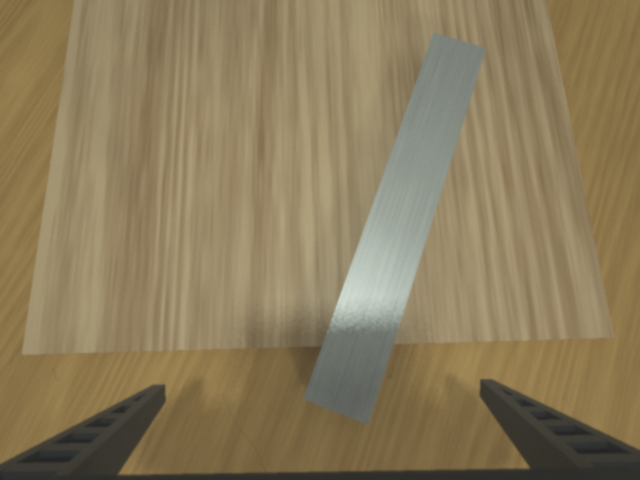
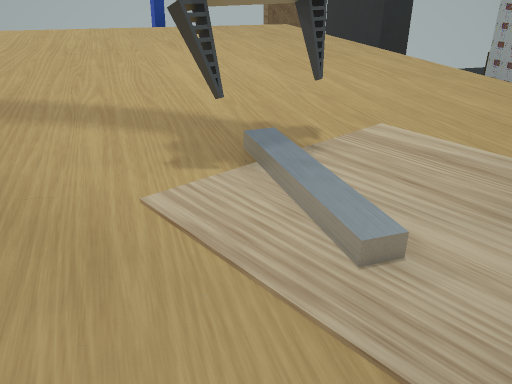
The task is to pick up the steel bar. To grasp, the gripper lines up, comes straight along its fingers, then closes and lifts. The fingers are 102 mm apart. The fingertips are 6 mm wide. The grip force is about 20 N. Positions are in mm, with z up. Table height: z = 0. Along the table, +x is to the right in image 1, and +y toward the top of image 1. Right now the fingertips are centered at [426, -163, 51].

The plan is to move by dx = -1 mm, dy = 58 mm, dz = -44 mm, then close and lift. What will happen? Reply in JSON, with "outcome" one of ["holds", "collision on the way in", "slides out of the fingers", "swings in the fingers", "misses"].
{"outcome": "swings in the fingers"}

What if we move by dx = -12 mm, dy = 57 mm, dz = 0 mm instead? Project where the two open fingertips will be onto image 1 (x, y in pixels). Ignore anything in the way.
[148, 223] and [431, 219]
